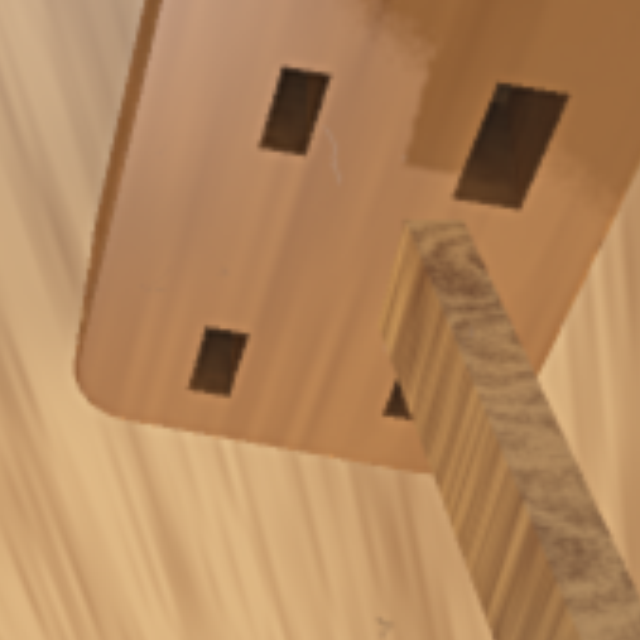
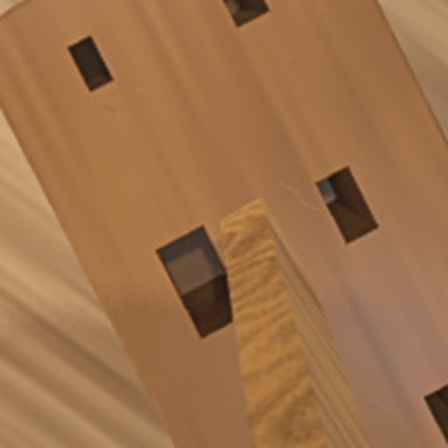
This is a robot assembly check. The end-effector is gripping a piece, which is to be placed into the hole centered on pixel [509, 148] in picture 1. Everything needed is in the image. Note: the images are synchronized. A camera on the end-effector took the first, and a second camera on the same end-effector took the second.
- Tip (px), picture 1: (419, 273)
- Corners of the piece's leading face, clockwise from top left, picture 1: (404, 219), (463, 219), (433, 325), (377, 325)
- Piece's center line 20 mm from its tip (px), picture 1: (483, 429)
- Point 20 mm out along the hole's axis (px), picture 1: (530, 293)
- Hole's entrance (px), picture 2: (202, 282)
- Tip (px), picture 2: (266, 250)
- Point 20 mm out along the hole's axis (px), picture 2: (233, 341)
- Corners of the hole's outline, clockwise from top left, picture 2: (155, 250), (203, 224), (248, 314), (201, 339)
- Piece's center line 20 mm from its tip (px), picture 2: (290, 348)
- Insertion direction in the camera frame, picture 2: [-0.07, -0.01, 1.00]
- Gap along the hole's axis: 14.0 mm
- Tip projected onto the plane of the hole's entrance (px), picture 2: (240, 220)
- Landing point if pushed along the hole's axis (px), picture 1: (412, 176)

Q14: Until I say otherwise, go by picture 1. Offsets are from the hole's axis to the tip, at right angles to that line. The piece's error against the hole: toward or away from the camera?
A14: Away

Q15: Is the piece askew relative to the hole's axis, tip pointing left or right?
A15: Left

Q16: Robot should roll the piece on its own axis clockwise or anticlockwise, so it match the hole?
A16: clockwise

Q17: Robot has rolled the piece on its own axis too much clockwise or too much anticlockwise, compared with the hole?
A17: anticlockwise
